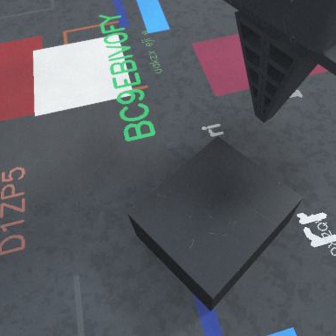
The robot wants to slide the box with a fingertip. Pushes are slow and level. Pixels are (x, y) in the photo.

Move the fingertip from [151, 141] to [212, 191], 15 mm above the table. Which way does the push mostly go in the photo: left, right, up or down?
right

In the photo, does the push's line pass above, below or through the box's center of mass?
Above it

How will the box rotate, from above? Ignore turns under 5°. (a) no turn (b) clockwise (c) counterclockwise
b
